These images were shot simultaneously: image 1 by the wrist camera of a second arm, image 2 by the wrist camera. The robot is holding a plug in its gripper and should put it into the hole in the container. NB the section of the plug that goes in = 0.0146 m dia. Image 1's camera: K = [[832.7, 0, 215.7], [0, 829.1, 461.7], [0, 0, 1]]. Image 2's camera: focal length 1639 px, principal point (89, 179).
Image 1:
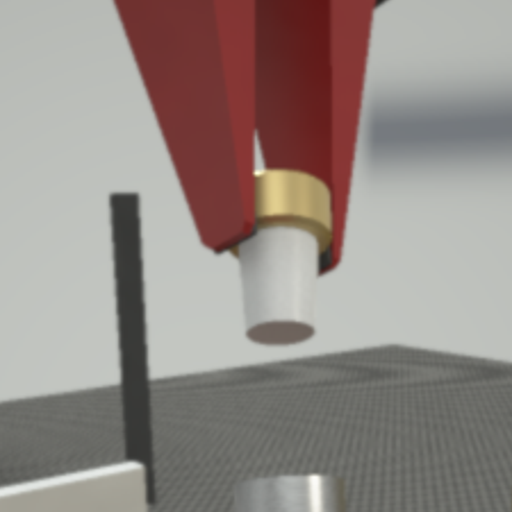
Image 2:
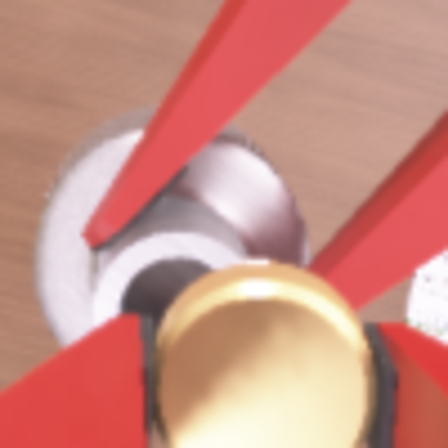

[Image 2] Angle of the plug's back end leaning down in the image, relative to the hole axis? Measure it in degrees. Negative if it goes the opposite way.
1
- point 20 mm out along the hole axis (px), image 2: (183, 356)
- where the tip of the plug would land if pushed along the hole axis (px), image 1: (287, 476)
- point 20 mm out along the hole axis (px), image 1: (283, 382)
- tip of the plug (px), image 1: (280, 333)
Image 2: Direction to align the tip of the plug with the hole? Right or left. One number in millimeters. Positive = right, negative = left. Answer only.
-7
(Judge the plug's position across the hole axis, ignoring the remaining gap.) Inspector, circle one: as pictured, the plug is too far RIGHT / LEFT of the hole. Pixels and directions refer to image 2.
Right
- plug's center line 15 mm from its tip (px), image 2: (259, 356)
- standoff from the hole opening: 27 mm
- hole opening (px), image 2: (178, 316)
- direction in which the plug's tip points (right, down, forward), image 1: [0.01, 0.98, -0.22]
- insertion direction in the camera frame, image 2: [0.02, -0.14, 0.99]
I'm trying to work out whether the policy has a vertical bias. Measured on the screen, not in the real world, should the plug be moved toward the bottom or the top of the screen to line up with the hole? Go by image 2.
Bottom
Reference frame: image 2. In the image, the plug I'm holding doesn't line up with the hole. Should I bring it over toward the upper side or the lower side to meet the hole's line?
lower
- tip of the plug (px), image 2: (256, 318)
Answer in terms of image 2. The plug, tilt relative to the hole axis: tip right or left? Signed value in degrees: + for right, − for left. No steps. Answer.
3
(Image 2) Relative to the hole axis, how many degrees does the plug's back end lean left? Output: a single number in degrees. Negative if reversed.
3
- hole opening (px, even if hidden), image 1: (288, 483)
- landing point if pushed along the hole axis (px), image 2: (239, 269)
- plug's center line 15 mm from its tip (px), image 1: (278, 258)
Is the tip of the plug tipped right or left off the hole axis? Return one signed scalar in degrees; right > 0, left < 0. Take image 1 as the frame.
-1
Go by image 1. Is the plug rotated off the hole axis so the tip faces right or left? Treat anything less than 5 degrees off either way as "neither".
neither
